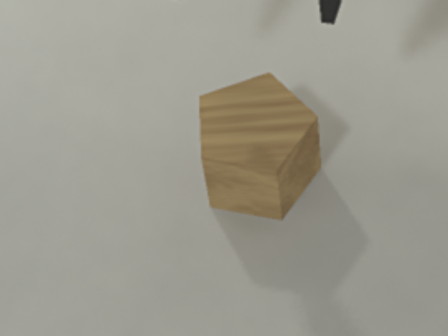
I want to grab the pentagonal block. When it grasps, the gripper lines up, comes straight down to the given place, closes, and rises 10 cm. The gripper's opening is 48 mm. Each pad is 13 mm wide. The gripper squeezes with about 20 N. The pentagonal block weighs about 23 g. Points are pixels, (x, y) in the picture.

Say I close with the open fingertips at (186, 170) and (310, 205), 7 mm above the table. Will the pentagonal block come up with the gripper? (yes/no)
yes
